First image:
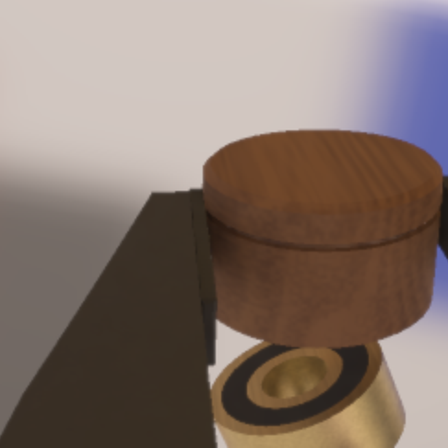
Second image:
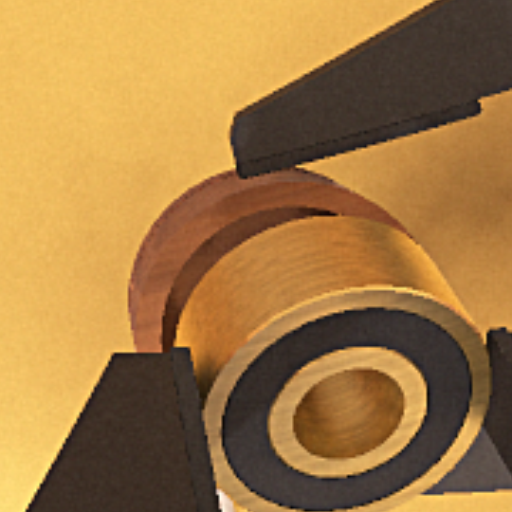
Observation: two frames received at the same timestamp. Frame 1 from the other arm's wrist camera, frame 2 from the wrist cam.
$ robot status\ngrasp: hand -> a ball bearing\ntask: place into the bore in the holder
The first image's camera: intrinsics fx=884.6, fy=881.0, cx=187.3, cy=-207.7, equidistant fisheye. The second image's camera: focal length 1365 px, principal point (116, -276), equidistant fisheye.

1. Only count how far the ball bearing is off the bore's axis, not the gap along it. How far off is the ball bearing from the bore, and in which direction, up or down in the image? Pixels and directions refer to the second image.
3 mm up

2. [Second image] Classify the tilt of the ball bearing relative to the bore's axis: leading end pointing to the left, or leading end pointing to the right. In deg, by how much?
Left, 5°

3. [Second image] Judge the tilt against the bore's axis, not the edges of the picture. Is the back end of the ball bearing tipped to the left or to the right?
right

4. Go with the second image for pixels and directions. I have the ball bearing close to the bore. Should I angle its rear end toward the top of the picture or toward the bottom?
Top

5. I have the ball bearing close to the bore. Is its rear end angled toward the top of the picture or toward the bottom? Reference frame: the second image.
Bottom
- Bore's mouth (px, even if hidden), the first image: (316, 290)
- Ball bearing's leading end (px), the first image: (294, 376)
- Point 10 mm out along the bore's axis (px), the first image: (313, 339)
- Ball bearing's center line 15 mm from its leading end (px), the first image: (319, 434)
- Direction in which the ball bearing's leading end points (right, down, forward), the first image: [-0.35, -0.94, 0.05]
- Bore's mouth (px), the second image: (290, 331)
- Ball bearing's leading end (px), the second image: (313, 336)
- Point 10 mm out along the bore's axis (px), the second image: (303, 348)
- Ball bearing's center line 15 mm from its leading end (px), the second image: (347, 411)
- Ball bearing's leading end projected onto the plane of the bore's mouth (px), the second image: (289, 306)
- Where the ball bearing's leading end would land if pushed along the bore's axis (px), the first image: (298, 293)

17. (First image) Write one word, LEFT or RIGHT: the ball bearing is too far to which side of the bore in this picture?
LEFT

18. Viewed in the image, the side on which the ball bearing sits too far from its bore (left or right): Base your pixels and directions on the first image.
Left

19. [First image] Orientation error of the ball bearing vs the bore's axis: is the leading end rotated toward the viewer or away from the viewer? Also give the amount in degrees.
Toward, 4°

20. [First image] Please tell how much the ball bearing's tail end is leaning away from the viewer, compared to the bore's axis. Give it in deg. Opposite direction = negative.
4
